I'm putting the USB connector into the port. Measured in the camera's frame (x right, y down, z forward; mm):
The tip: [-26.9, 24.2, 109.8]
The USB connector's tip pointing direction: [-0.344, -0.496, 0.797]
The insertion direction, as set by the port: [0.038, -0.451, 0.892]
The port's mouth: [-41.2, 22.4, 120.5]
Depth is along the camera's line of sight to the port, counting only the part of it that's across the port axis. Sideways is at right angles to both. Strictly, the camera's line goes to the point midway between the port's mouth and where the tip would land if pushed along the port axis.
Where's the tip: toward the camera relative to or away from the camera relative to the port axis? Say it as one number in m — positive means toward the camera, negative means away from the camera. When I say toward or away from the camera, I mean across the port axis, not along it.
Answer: 0.010
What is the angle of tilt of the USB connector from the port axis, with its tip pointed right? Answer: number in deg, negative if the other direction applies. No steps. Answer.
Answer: -22.0
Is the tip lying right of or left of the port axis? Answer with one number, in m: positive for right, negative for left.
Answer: 0.012
